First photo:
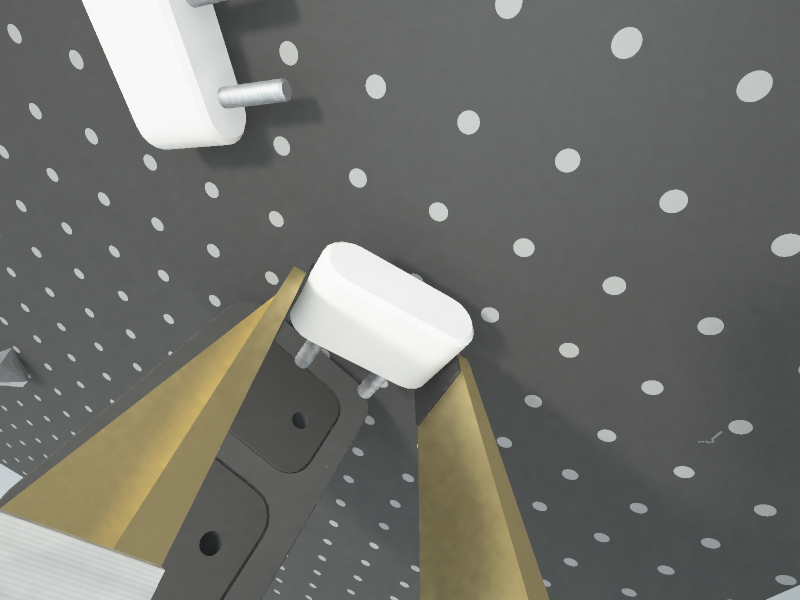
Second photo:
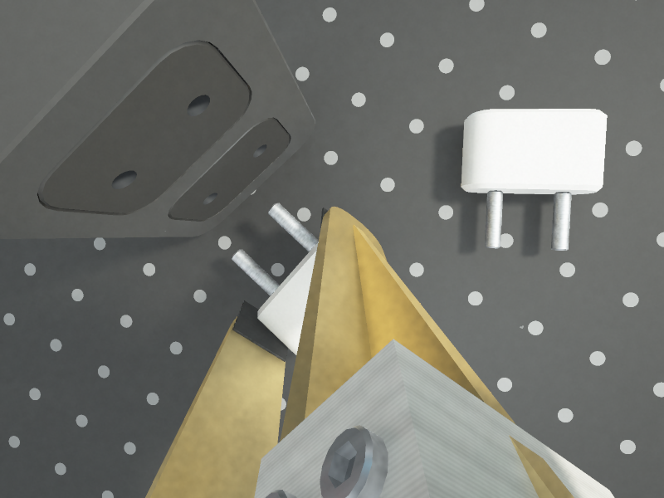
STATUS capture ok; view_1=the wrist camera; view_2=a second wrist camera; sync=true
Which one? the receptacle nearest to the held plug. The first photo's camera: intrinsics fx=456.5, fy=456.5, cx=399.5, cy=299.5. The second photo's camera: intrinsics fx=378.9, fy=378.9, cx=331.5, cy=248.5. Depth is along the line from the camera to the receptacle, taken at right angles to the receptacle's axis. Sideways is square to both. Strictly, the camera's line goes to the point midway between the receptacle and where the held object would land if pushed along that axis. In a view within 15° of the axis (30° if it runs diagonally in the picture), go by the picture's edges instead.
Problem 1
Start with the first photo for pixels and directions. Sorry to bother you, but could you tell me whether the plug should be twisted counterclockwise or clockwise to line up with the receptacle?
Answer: Clockwise

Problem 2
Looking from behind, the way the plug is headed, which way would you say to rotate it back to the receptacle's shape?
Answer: Clockwise.

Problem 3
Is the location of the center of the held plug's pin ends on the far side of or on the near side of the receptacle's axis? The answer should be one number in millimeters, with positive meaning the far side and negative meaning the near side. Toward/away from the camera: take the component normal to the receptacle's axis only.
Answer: 10

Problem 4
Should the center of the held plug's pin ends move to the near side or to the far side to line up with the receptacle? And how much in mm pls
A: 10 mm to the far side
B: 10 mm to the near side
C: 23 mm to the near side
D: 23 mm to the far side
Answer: B

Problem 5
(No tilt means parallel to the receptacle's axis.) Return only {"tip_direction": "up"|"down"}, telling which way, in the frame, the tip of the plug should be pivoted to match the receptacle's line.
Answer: {"tip_direction": "up"}

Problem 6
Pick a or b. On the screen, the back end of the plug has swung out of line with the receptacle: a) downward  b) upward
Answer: b

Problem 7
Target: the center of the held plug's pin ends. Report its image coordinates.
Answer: (333, 377)

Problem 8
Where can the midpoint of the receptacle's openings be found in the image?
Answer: (273, 398)

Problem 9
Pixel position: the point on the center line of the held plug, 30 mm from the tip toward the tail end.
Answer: (384, 314)

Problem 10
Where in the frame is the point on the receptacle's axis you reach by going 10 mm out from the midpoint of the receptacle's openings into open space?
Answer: (288, 383)

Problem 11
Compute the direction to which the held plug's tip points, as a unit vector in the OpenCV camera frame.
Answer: [-0.49, 0.59, 0.64]

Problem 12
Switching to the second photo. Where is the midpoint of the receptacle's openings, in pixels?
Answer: (234, 175)

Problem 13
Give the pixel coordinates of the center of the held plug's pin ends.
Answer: (253, 231)

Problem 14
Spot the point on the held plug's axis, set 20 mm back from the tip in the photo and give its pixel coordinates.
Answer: (302, 277)

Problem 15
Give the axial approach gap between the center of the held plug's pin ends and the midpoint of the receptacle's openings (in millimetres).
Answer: 13 mm

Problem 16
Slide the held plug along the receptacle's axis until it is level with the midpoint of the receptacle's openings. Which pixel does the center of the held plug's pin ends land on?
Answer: (225, 198)

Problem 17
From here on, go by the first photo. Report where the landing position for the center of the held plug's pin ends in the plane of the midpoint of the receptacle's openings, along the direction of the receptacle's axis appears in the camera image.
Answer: (312, 396)
